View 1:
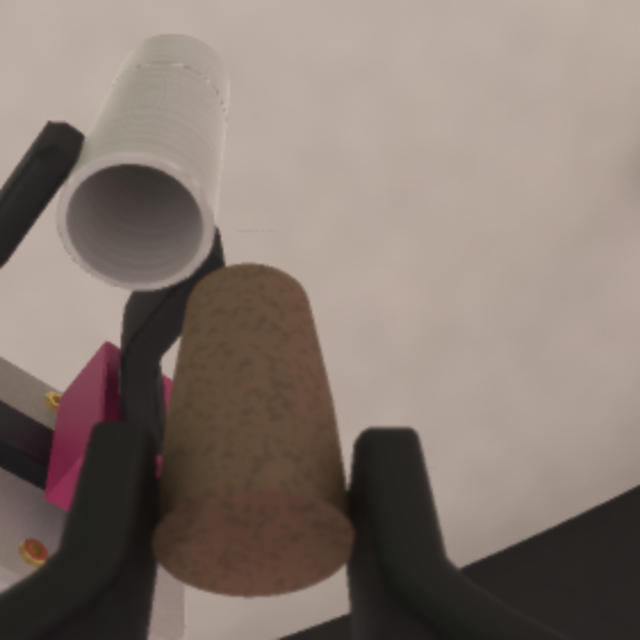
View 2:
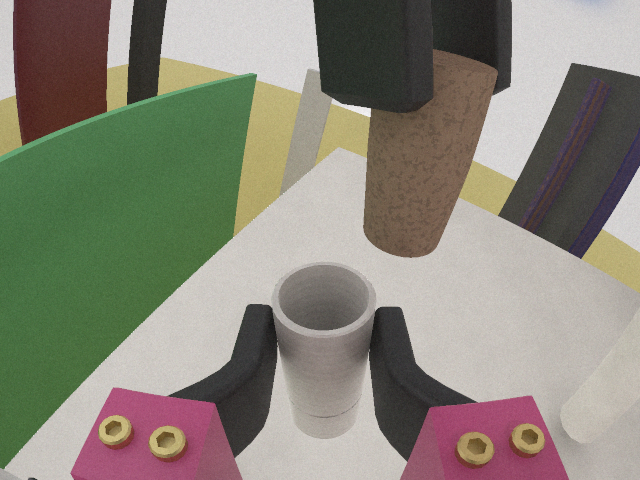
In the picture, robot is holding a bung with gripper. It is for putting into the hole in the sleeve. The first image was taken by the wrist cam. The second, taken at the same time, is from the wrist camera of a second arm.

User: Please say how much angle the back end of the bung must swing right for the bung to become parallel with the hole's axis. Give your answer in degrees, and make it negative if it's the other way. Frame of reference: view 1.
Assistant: -3

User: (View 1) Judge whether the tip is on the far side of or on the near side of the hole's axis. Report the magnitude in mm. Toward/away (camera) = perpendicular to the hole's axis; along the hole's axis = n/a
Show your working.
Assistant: View 1: tip at (248, 312), hole at (134, 226)
View 2: tip at (401, 231), hole at (323, 294)
Let g be the gap along the axis, d the offset away from view 1's camera, and s the offset to the right in view 1
s ≈ 16.4 mm
In view 1 it looks 6.7 mm out along the axis: 0.52 g + 0.84 d - 0.12 s = 6.7
In view 2 it looks 12.3 mm out along the axis: 0.7 g - 0.63 d + 0.35 s = 12.3
Solving: g = 12.0 mm, d = 2.9 mm
Answer: Far side, 2.9 mm

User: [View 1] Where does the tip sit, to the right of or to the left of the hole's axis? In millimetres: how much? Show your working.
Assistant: Tip at (248, 312), hole at (134, 226)
Gap along the axis ≈ 12.0 mm
Pushed straight in, it lands at (250, 261)
Its miss has a component of 120.0 px right
Scale that way ≈ 7.3 px/mm
Offset = 120.0 / 7.3 = 16.4 mm
Answer: Right, 16.4 mm

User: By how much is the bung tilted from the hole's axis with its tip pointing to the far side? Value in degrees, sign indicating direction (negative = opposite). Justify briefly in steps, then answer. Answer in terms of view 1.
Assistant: Tip at (248, 312)
30 mm back along its center line: (253, 507)
If it were straight, that would be at (242, 494)
The difference has a component of 12.4 px to the far side
At about 6.54 px/mm, that's 12.4 / 6.54 = 1.9 mm
Its back end leans asin(1.9 / 30) = 4° that way, so its tip points to the near side
Answer: -4
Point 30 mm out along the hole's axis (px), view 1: (96, 370)
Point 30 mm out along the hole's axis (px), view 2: (322, 160)
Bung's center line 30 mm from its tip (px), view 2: (432, 84)
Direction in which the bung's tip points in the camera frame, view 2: [-0.06, 0.78, 0.63]
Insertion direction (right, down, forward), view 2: [0.01, 0.80, 0.60]
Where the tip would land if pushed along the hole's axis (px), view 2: (394, 275)

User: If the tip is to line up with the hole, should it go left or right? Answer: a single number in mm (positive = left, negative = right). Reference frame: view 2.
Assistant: +14.8

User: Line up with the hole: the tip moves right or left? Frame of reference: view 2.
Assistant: Left
